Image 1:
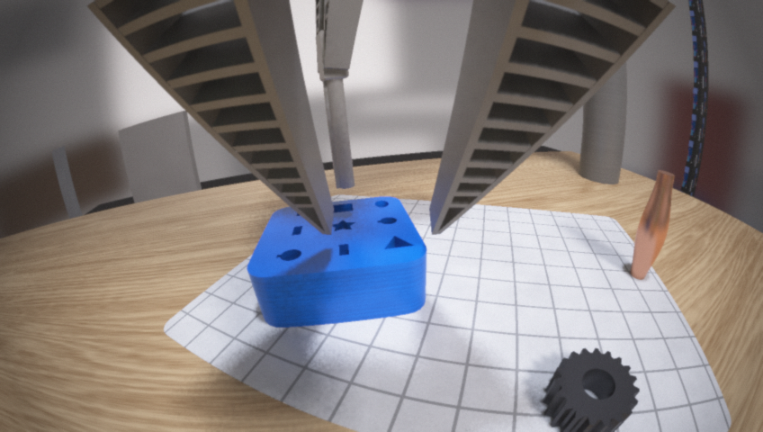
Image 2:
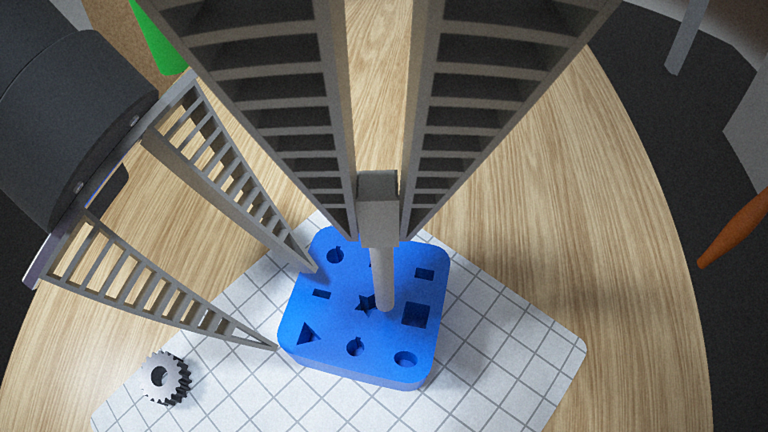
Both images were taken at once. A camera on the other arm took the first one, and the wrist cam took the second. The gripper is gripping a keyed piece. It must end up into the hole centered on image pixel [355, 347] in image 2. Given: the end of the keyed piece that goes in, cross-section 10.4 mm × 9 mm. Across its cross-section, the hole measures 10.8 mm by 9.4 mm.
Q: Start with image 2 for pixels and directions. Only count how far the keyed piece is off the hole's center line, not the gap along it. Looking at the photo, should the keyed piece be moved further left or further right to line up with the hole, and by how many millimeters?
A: Further left, 18 mm
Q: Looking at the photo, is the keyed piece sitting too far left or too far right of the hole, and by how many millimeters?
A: Too far right, 18 mm
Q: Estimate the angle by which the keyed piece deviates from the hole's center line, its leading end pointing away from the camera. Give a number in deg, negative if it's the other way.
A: -2.1
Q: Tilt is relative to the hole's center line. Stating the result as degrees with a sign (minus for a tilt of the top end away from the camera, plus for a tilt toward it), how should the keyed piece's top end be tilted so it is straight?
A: +2.1°
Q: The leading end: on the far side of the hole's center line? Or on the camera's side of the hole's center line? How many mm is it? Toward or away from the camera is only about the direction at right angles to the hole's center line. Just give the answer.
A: far side, 14 mm
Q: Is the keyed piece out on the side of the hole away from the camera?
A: Yes
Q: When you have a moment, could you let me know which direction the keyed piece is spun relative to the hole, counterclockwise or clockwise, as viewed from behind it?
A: Counterclockwise
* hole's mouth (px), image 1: [388, 220]
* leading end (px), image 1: [347, 186]
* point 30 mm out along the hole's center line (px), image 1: [385, 167]
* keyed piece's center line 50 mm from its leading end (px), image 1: [335, 95]
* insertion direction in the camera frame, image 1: [0.06, 0.92, 0.40]
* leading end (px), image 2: [385, 303]
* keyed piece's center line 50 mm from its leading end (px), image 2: [381, 247]
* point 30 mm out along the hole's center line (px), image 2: [349, 329]
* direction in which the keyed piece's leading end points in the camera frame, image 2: [0.04, 0.61, 0.79]
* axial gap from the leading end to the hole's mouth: 19 mm
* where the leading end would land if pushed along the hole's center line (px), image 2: [385, 316]
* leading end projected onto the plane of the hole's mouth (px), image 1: [350, 216]
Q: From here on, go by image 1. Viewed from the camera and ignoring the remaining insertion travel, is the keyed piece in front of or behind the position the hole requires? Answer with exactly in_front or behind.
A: behind
